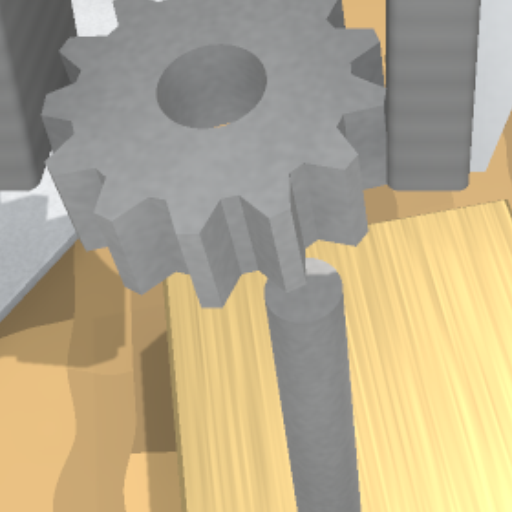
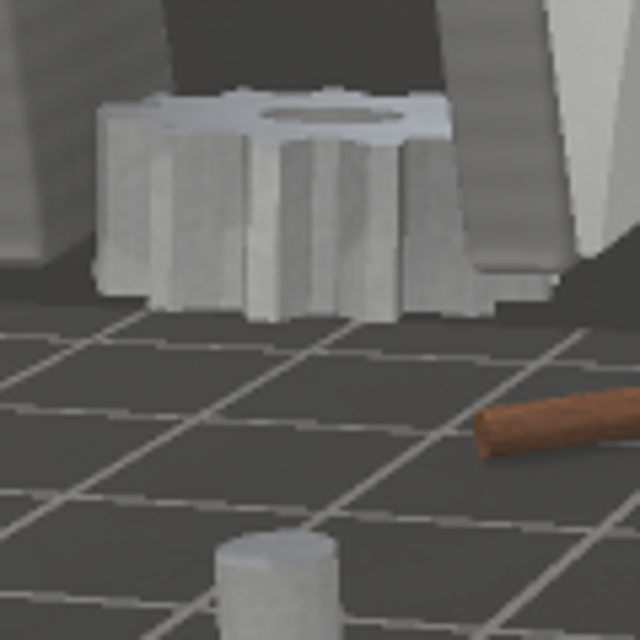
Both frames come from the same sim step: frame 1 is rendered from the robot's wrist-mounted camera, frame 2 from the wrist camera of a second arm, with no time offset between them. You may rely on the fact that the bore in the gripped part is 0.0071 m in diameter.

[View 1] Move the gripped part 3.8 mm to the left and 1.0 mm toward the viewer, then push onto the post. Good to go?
Not yet. That move goes the wrong way. Swing the gripped part's top 3.1 deg to the right and 5.0 deg away from the viewer, pivoting on its leading end. Move the gripped part 3.8 mm to the right and 1.0 mm toward the viewer. Then guide it straight on.
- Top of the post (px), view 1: x=303, y=289
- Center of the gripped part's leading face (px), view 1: x=231, y=162
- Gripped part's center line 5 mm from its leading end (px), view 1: x=219, y=116
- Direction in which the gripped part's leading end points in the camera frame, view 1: [0.07, 0.70, 0.71]
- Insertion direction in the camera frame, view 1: [0.03, 0.76, 0.64]
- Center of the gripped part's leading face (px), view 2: x=327, y=282
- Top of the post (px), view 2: x=275, y=549
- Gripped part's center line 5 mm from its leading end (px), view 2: x=330, y=179
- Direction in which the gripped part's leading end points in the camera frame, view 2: [-0.03, 1.00, 0.09]
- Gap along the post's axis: 13.8 mm
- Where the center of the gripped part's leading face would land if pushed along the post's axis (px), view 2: x=343, y=557
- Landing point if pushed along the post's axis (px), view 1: x=252, y=286
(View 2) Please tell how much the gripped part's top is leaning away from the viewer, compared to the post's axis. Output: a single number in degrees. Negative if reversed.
3.7
